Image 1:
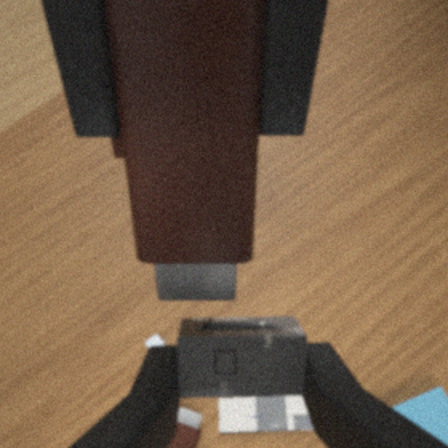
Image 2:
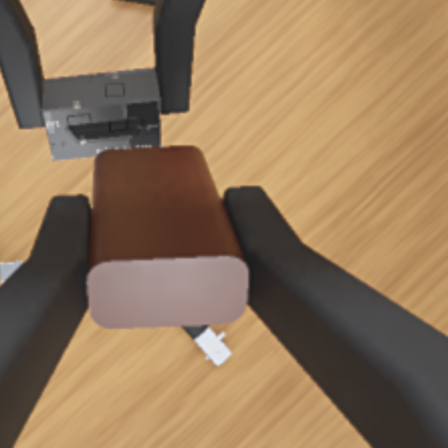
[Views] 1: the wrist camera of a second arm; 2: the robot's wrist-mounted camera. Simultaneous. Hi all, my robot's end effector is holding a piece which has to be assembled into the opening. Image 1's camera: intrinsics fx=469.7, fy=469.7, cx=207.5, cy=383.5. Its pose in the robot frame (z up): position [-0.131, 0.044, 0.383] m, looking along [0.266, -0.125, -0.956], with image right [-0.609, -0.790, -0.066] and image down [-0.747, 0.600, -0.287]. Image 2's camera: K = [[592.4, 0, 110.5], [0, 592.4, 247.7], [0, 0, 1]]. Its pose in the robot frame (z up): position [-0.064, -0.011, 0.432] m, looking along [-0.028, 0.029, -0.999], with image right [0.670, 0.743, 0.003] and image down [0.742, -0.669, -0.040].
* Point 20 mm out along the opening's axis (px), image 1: [239, 244]
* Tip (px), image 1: [197, 295]
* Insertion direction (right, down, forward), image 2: [-0.04, -0.73, 0.68]
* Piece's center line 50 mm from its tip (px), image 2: [160, 249]
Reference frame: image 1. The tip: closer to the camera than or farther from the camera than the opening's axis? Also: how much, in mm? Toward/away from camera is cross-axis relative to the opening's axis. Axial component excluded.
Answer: Farther, 4 mm
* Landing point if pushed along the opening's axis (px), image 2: [144, 139]
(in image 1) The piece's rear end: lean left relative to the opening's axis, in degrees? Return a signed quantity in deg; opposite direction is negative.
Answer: 0
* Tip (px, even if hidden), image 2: [146, 155]
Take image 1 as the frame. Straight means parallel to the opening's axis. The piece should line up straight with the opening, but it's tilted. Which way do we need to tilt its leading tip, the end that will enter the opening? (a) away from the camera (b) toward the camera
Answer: b
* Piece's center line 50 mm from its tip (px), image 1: [188, 61]
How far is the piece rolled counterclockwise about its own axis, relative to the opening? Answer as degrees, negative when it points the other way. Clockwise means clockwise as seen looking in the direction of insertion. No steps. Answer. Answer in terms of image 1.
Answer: -3
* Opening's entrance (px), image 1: [238, 325]
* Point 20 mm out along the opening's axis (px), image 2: [107, 179]
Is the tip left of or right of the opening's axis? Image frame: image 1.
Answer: Left
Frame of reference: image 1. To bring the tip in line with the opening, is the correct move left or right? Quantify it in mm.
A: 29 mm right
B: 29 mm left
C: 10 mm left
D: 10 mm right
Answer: D
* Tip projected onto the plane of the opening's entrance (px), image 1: [197, 322]
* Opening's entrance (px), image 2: [105, 131]
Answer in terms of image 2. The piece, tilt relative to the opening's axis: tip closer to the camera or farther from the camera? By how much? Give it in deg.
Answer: Farther, 17 degrees
